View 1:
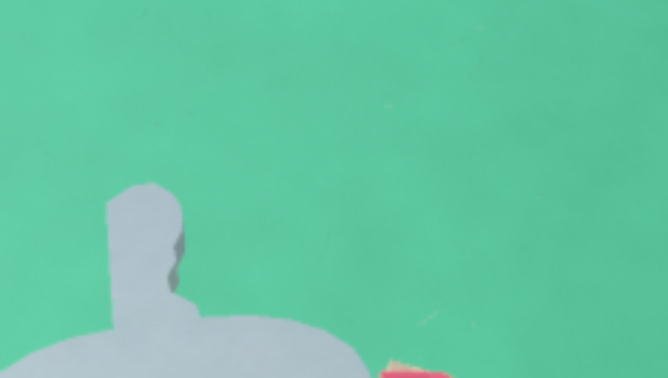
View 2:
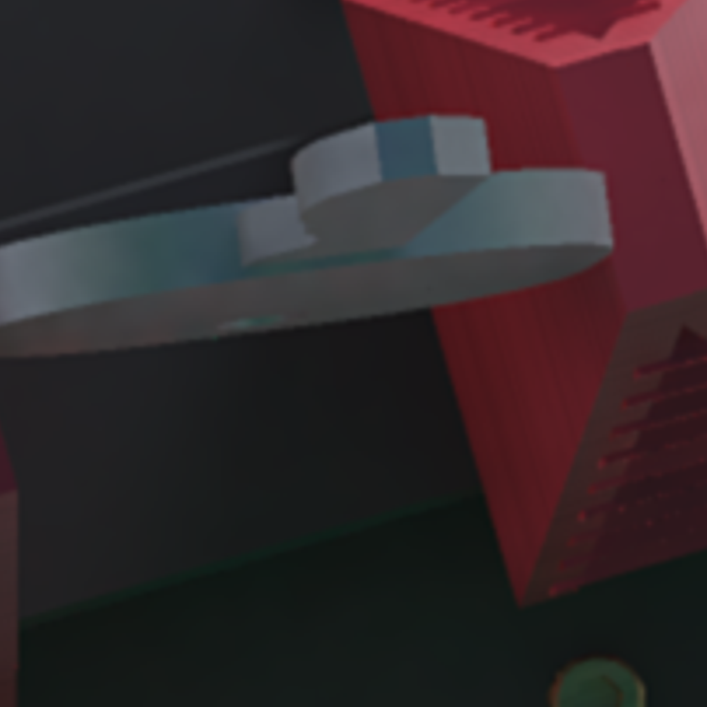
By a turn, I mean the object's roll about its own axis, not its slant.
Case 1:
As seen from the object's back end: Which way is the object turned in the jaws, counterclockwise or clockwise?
Counterclockwise
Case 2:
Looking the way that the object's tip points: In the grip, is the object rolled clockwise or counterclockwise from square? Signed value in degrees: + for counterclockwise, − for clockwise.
8.7
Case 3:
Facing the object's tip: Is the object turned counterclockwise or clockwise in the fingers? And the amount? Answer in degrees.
8.7° clockwise
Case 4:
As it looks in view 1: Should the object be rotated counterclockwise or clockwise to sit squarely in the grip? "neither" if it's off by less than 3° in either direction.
Clockwise
